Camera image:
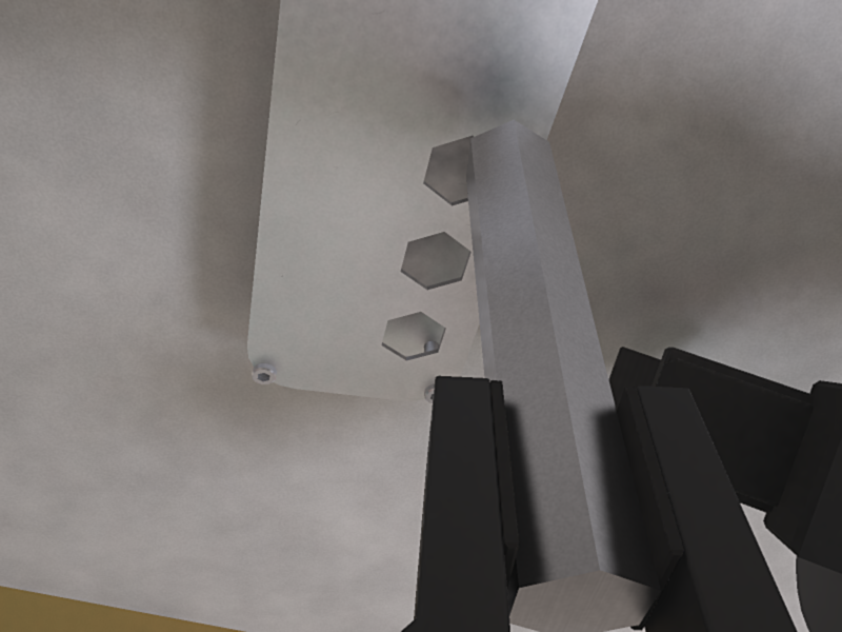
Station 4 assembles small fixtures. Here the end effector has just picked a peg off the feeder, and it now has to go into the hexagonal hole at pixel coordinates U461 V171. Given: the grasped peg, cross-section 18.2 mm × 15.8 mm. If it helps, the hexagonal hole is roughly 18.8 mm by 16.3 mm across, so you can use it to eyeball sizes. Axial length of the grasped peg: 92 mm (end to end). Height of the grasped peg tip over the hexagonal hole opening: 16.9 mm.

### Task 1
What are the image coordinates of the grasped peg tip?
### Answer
(506, 159)
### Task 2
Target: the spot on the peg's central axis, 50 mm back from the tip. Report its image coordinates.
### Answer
(536, 339)
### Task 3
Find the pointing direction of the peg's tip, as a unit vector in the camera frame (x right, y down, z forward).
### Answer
[-0.01, -0.70, 0.71]
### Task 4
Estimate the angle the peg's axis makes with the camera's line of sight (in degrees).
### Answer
33°
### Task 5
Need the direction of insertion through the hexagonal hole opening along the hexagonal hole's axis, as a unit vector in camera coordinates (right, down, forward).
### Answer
[-0.05, -0.66, 0.75]
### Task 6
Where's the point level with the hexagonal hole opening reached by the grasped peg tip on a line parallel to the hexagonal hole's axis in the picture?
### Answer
(496, 121)
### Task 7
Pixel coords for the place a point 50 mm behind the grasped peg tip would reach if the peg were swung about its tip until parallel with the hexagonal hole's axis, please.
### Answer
(553, 323)
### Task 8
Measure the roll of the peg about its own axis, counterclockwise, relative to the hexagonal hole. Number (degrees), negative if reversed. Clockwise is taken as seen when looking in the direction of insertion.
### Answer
9
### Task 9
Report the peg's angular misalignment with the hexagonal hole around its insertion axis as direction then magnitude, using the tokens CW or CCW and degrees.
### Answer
CCW 9
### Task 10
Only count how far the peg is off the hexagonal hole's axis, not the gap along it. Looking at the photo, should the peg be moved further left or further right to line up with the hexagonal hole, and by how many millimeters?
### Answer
Further left, 10.0 mm
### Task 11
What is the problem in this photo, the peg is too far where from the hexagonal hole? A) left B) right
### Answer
B
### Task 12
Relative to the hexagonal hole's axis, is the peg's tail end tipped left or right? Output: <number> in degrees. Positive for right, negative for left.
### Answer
-3
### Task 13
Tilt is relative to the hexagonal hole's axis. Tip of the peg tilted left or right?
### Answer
Right
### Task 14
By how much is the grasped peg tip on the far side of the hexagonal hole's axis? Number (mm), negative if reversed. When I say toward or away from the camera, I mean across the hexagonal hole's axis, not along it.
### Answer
-10.1
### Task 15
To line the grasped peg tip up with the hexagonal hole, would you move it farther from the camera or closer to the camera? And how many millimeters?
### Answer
Farther, 10.1 mm
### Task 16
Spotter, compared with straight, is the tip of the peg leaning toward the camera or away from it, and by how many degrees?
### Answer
Toward the camera, 3°
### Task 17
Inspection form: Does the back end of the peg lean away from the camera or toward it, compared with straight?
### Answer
The back end leans 3° away from the camera.
